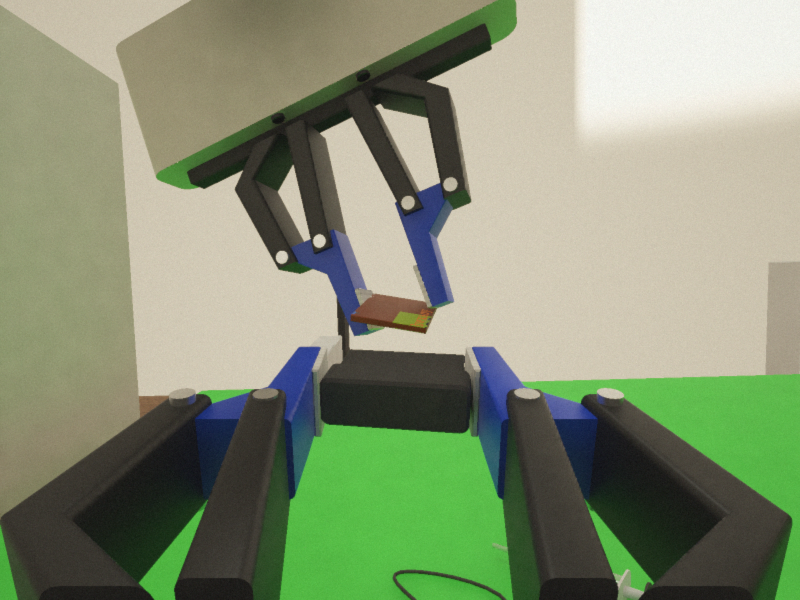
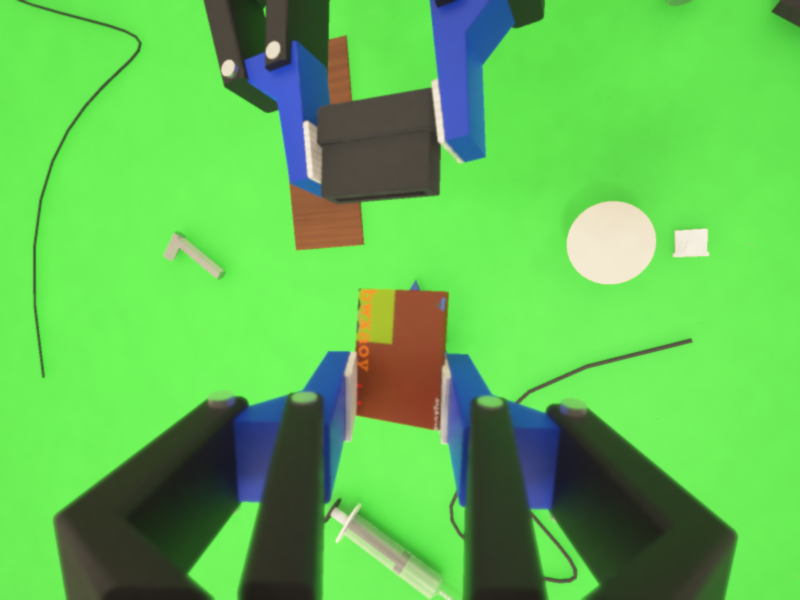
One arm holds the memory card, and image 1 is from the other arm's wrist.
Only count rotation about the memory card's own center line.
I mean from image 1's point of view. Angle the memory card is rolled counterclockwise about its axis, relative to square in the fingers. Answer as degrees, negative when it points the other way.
-30.1

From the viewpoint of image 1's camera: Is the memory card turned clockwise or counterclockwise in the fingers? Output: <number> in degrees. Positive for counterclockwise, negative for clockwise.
-30.1

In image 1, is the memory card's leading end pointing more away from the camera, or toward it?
toward

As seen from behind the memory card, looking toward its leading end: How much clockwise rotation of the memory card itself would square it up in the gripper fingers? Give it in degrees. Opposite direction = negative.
30.1
